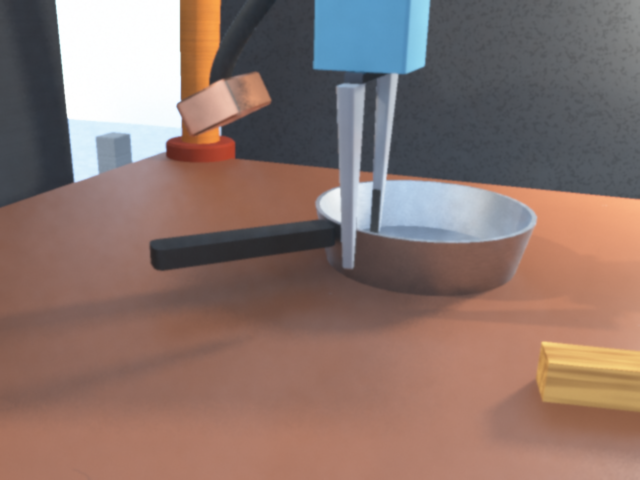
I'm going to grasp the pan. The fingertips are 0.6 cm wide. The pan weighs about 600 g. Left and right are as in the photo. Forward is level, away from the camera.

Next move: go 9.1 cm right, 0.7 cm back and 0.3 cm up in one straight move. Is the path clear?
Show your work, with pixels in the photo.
Path of the gripper's tip: (362, 249) to (500, 252)
Height above the table: 3.2 cm to 3.4 cm
Nothing is in the way.
Answer: Yes.
